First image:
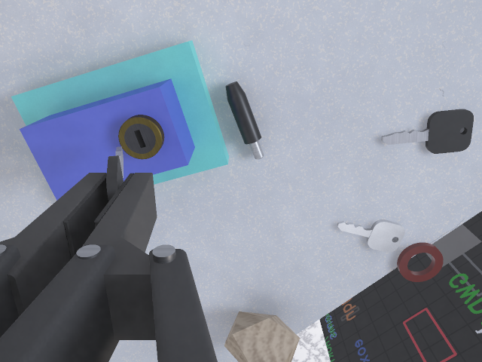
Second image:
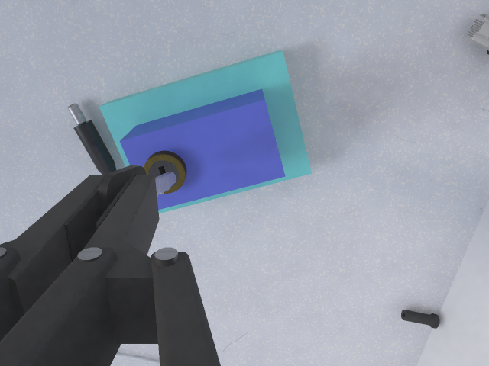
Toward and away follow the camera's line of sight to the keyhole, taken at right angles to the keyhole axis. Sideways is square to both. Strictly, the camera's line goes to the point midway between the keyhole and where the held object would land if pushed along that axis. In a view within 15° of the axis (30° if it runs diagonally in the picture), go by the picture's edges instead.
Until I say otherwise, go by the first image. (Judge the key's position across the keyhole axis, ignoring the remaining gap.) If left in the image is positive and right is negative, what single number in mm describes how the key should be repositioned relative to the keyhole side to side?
-6.3 mm
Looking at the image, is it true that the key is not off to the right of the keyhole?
Yes
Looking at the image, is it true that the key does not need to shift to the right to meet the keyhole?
No
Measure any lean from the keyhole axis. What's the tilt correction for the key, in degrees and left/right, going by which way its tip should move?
15° right
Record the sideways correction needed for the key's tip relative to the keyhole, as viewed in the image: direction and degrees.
Right, 15°
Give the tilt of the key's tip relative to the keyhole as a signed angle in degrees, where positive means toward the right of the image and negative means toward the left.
-15°
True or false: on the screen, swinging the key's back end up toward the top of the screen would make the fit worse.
False
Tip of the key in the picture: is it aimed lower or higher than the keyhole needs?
higher
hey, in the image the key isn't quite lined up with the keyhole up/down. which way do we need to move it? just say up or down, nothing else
up
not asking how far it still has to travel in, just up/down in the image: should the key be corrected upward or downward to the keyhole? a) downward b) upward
b
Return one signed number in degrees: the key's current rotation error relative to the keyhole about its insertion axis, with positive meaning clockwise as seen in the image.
16
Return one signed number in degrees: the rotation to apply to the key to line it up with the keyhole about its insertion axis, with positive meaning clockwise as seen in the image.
-16
